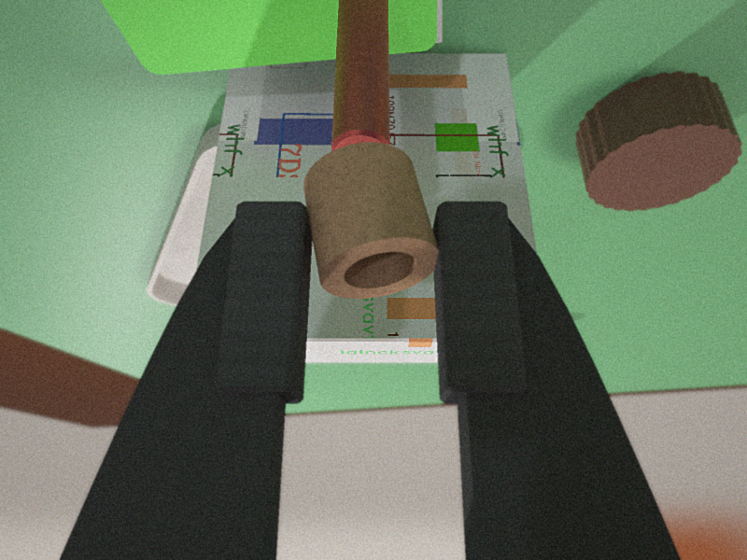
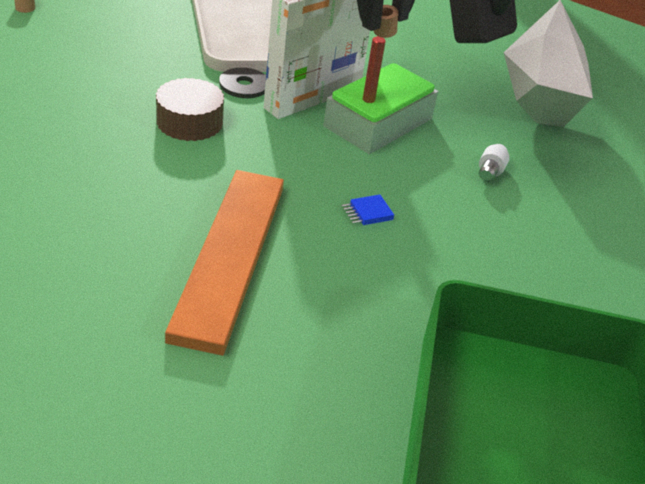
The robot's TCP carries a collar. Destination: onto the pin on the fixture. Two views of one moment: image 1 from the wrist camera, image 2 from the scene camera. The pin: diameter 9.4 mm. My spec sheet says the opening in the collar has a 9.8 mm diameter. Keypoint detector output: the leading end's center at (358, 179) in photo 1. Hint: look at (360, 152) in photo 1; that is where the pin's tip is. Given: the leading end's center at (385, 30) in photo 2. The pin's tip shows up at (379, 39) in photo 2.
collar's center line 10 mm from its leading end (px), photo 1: (372, 237)
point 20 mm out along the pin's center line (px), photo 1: (358, 265)
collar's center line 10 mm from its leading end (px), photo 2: (385, 18)
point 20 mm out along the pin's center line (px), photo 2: (383, 12)
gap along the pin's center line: 8 mm
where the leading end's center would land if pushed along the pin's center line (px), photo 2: (383, 41)
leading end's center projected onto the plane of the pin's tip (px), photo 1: (359, 135)
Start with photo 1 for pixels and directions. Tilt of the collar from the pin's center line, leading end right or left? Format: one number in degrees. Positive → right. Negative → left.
-12
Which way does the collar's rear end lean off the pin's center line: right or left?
right
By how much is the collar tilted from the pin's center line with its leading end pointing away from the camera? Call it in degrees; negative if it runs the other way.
1
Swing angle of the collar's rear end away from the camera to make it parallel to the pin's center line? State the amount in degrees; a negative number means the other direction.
1
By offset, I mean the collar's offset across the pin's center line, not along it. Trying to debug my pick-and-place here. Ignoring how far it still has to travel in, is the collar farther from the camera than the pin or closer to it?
Closer
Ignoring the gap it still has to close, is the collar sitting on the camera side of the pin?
Yes
